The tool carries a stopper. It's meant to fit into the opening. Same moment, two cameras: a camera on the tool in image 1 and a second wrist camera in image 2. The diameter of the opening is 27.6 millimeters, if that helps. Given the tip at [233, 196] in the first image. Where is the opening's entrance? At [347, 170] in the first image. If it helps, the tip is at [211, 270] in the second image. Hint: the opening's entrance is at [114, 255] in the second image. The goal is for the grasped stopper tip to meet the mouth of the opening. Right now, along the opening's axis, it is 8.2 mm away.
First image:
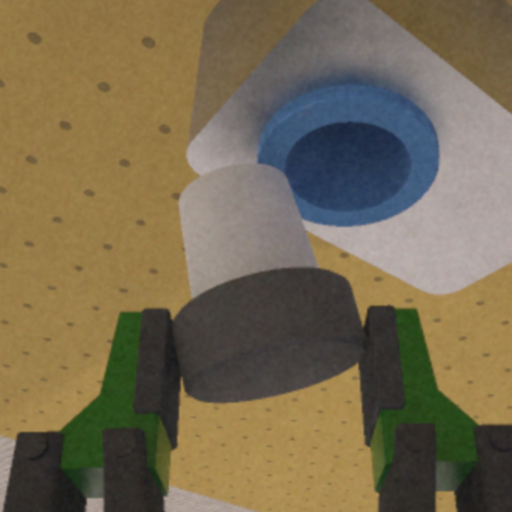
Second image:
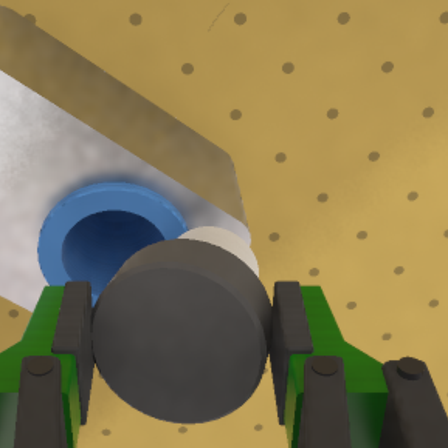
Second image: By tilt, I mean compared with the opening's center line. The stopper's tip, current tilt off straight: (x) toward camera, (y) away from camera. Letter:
y
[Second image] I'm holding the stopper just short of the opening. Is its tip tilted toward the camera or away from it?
Away from the camera.
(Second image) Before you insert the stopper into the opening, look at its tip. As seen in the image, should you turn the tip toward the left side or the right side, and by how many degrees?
The left side, 15 degrees
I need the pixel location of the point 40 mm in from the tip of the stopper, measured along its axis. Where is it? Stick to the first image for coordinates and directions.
[277, 371]
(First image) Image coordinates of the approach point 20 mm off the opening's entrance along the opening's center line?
[348, 243]
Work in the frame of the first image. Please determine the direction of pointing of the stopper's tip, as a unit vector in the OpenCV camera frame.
[-0.24, -0.93, 0.27]
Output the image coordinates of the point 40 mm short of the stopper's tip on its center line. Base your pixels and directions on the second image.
[175, 346]
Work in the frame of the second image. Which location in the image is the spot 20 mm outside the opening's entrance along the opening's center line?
[113, 302]
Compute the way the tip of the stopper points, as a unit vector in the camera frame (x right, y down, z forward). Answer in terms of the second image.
[0.22, -0.32, 0.92]
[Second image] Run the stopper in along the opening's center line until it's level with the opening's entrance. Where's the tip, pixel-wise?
[208, 252]
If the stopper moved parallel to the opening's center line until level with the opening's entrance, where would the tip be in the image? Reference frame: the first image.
[236, 167]
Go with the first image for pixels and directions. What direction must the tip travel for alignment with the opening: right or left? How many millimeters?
right, 24.3 mm
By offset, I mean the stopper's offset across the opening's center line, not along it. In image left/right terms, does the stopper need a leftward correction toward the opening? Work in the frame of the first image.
No
